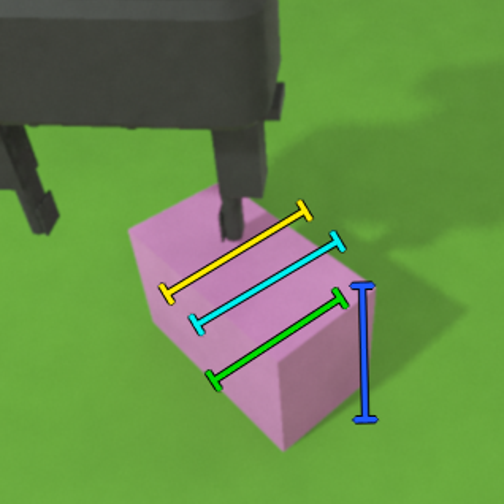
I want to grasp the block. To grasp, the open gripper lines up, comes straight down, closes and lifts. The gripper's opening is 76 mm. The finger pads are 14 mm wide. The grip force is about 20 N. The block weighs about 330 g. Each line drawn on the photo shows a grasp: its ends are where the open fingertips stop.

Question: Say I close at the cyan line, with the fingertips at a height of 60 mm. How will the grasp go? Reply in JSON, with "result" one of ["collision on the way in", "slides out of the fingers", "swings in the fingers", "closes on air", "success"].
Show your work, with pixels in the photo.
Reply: Open fingertips: [196, 324] and [337, 241]
Way in: clear.
The fingers overlap it by 4 mm from their tips.
Width at the pads: 54 mm
Once gripped, the pads press on it head-on.
Weight: about 330 g
Center of mass: [251, 306], 15 mm horizontally from the middle of where it's gripped
The pads can hold that.
Answer: {"result": "success"}
